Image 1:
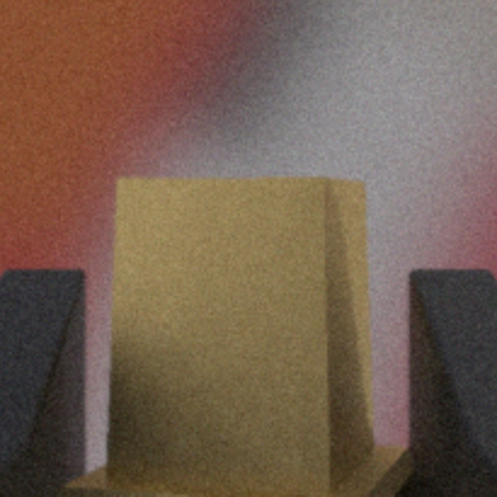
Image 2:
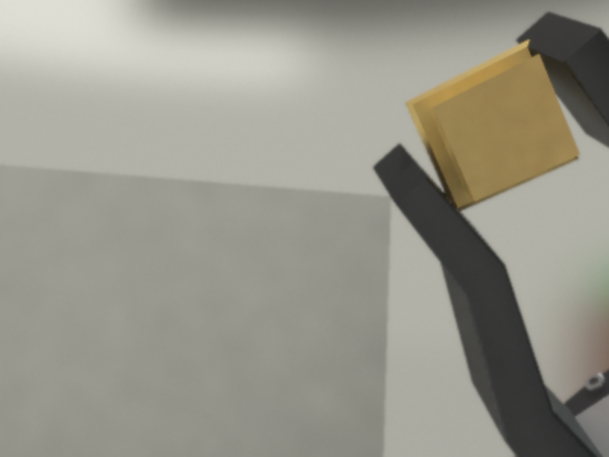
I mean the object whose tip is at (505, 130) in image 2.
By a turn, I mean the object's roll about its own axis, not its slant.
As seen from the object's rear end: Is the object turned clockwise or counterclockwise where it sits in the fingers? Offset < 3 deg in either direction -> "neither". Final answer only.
counterclockwise
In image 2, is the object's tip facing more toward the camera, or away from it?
toward
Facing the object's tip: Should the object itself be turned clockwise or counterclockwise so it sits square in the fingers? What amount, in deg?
counterclockwise, 16 deg
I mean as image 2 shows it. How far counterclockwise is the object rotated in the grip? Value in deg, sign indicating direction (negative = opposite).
-16
